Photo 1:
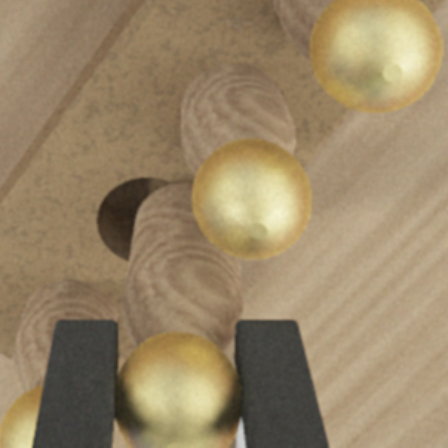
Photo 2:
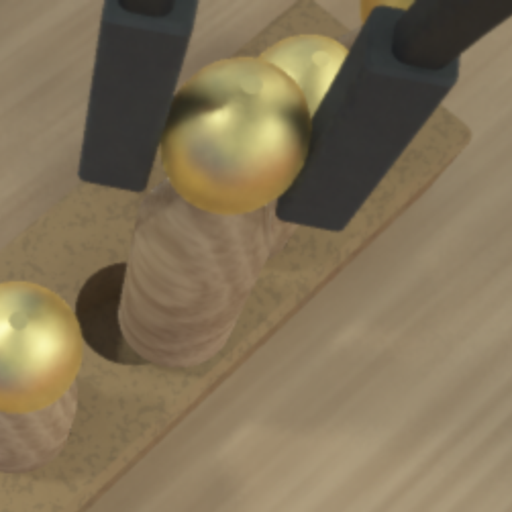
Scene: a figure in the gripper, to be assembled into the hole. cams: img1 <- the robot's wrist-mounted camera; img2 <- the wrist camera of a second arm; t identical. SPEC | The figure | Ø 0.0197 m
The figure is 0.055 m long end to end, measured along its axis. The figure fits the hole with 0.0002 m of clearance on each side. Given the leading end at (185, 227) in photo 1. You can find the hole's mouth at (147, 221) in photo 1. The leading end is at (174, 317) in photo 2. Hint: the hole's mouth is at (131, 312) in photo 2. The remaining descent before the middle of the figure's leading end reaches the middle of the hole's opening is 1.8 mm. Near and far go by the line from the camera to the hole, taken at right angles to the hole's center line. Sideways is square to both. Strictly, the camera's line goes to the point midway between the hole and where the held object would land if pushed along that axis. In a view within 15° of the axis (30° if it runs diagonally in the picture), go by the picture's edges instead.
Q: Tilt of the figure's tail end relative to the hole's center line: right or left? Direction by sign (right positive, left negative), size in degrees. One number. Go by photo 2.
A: -4
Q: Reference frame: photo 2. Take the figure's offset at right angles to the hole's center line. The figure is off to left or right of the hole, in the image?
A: Right
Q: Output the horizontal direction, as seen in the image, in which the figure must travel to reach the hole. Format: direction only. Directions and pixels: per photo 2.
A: left
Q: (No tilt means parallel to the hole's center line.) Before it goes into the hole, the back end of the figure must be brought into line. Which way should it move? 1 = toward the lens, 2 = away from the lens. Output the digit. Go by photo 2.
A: 1
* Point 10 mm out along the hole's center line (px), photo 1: (146, 251)
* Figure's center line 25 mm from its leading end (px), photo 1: (182, 306)
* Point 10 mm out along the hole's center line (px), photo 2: (140, 287)
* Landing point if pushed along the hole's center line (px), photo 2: (172, 321)
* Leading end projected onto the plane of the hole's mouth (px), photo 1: (185, 221)
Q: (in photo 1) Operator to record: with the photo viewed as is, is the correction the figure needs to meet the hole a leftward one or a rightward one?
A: Leftward
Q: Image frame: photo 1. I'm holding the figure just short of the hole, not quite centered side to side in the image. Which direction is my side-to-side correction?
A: Leftward.
